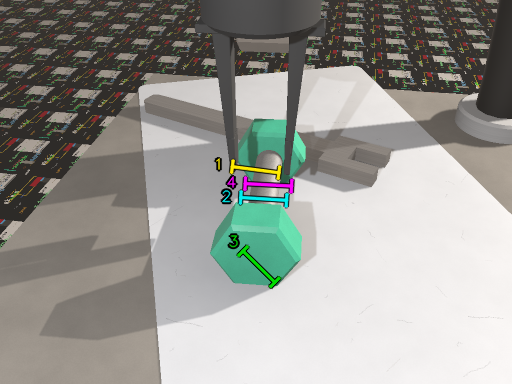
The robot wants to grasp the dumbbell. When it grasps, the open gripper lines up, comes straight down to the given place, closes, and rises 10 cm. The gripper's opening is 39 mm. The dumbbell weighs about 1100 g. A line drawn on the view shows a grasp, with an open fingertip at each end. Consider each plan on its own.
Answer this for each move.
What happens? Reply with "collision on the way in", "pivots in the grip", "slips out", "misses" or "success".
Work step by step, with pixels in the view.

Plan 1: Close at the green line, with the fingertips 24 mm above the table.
Open fingertips: [243, 251] and [274, 282]
Way in: a finger hits the dumbbell at [232, 220].
Answer: collision on the way in

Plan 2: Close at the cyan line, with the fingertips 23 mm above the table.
Open fingertips: [240, 197] and [286, 200]
Way in: clear.
The fingers overlap it by 18 mm from their tips.
Width at the pads: 23 mm
Once gripped, the pads press on it head-on.
Weight: about 1100 g
Center of mass: [264, 192], 2 mm horizontally from the middle of where it's gripped
The pads can hold that.
Answer: success
